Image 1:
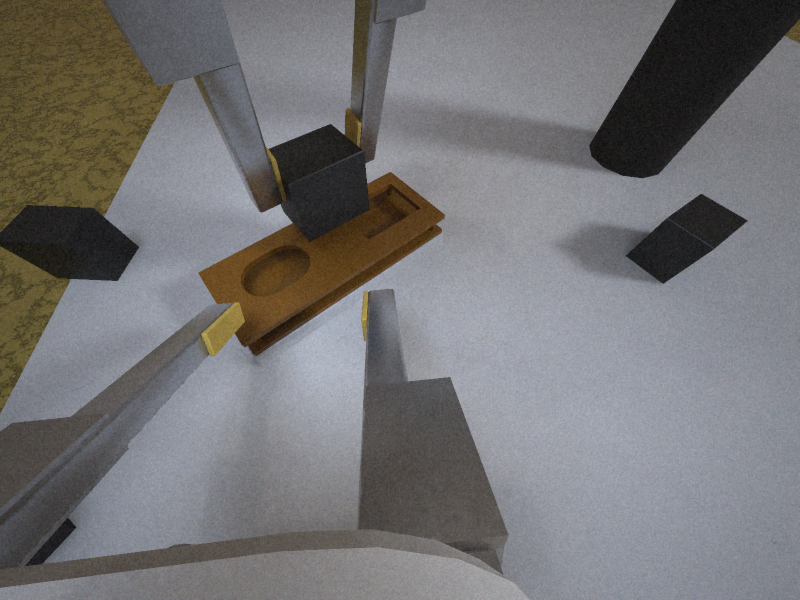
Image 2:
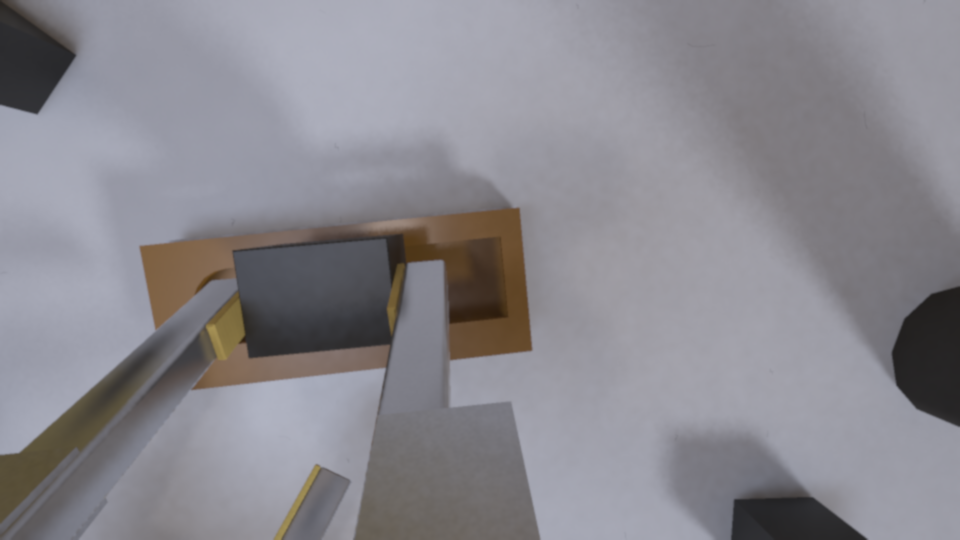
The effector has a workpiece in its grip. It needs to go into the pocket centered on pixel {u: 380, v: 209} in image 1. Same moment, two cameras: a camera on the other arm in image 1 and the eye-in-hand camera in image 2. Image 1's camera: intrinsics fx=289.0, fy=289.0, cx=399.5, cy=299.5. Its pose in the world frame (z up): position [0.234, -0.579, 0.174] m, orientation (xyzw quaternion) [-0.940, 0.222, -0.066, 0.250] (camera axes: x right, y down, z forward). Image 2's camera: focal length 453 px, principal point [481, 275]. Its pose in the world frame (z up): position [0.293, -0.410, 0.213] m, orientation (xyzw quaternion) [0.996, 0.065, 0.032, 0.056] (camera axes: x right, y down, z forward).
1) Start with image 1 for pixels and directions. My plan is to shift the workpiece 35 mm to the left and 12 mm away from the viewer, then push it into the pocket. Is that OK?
Not yet. That move goes the wrong way. Shift the workpiece 35 mm to the right and 12 mm away from the viewer. Then push it straight in.

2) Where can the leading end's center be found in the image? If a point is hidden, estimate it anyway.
[327, 211]

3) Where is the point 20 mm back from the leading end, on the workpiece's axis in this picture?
[320, 184]

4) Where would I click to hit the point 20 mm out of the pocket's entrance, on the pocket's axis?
[379, 185]

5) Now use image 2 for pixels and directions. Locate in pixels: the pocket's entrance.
[449, 283]

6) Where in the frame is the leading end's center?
[349, 280]

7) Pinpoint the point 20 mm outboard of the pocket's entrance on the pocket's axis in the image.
[448, 290]

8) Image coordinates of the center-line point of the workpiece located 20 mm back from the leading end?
[335, 288]

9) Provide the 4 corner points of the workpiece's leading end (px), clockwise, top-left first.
[286, 244], [402, 234], [410, 315], [297, 325]

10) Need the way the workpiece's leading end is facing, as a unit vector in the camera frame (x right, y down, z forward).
[-0.06, -0.12, 0.99]

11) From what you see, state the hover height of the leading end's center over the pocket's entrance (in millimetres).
15

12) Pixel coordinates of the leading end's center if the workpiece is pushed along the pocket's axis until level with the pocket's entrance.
[358, 275]

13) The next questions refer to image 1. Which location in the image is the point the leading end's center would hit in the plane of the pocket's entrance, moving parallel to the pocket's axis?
[331, 228]
